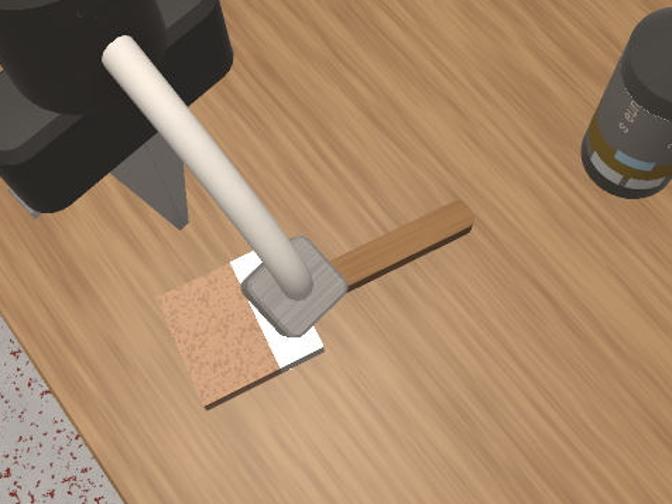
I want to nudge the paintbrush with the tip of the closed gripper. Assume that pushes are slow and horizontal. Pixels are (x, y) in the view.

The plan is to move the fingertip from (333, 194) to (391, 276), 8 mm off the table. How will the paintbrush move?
It slides, and turns clockwise by about 15° (seen from above).
